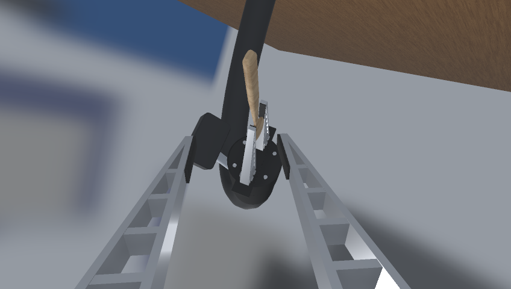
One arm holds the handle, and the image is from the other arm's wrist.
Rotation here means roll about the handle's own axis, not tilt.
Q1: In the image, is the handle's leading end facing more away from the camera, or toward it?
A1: Toward

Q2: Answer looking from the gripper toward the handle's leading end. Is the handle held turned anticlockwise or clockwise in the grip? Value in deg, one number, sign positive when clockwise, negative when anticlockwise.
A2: -8
